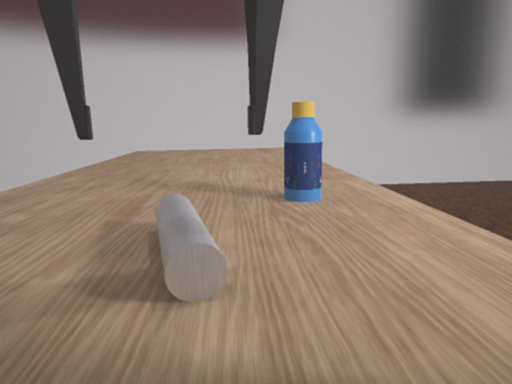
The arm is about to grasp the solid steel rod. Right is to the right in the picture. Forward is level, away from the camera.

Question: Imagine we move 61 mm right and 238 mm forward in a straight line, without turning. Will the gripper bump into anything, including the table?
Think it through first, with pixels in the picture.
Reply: Path of the gripper's tip: [176, 137] to [263, 128]
Height above the table: 89 mm to 89 mm
After 187 mm, a finger hits the bottle at [295, 127].
Answer: Yes.
